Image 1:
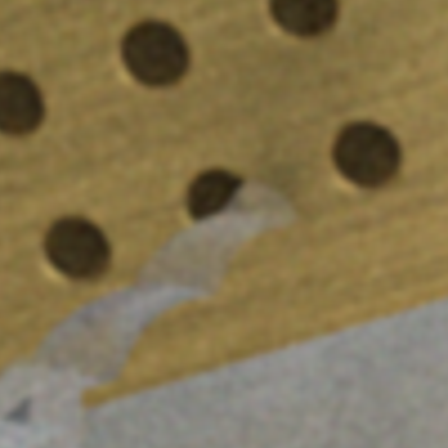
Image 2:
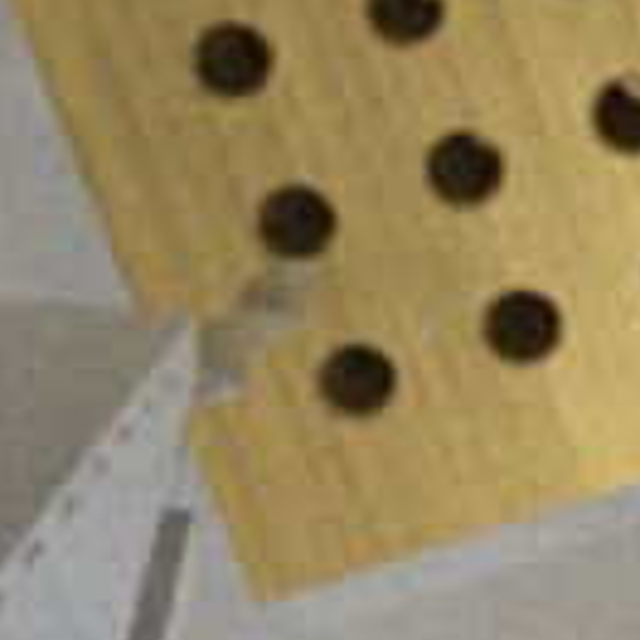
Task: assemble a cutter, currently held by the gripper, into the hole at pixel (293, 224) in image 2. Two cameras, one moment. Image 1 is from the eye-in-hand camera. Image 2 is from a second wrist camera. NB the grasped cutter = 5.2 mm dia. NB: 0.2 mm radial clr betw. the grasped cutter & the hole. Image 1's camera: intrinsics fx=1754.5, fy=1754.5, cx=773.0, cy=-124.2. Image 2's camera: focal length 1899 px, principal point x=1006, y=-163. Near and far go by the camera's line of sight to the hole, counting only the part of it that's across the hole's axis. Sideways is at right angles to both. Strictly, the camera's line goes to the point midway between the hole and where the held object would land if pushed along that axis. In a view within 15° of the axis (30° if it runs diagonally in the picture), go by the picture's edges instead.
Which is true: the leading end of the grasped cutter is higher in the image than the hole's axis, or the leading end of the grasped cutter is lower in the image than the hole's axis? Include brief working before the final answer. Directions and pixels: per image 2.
Leading end at x=298, y=285, hole at x=293, y=224
Gap along the axis ≈ 0.4 mm
Pushed straight in, it lands at x=299, y=283
Its miss has a component of 59.1 px toward the bottom of the picture
Scale that way ≈ 13.02 px/mm
Offset = 59.1 / 13.02 = 4.5 mm
So: Lower
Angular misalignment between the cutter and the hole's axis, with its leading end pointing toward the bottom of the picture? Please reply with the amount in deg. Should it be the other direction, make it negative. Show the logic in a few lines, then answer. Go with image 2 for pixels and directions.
Leading end at x=298, y=285
20 mm back along its center line: x=208, y=373
If it were straight, that would be at x=206, y=404
The difference has a component of 30.8 px toward the top of the picture
At about 15.01 px/mm, that's 30.8 / 15.01 = 2.1 mm
Its rear end leans asin(2.1 / 20) = 6° that way, so its leading end points toward the bottom of the picture
So: 6
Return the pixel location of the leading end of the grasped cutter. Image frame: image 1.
x=270, y=203
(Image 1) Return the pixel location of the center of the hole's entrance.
x=216, y=205
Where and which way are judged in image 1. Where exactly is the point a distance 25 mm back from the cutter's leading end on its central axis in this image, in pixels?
x=90, y=348
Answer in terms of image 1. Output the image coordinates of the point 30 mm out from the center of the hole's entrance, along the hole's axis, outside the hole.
x=25, y=390
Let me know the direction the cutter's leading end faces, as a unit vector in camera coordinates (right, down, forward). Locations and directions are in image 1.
[0.19, -0.20, 0.96]
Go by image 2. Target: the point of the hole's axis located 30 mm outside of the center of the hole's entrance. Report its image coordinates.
x=142, y=403
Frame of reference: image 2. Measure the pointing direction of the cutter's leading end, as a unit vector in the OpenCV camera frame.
[-0.09, -0.04, 1.00]
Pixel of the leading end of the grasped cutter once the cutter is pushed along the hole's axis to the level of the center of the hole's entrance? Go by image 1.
x=271, y=201
